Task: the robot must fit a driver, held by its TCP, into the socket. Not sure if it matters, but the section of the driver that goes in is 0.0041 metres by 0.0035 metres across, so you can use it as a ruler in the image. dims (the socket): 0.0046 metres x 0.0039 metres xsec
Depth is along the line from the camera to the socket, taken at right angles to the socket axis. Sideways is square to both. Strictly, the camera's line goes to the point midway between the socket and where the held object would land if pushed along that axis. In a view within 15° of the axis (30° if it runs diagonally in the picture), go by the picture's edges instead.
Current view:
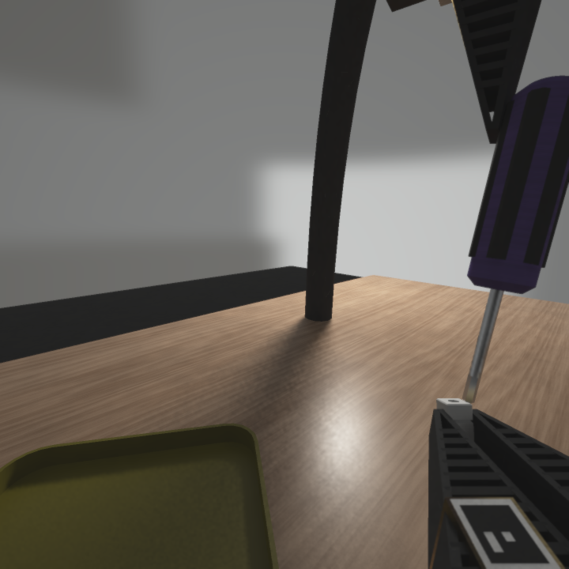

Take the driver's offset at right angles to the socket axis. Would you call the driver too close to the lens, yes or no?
Yes
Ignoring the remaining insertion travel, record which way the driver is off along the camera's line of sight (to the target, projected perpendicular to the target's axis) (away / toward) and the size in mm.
Toward, 9.6 mm
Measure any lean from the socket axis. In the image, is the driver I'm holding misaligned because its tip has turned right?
No
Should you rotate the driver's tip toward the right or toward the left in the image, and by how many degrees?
Toward the right, 15°
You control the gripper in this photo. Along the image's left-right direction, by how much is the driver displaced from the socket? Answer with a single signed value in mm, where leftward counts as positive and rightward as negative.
-4.9 mm
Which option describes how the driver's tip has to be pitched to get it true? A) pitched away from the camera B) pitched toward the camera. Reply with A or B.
B
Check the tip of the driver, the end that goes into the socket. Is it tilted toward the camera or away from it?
Away from it
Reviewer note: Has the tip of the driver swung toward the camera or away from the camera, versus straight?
The tip has swung 7° away from the camera.
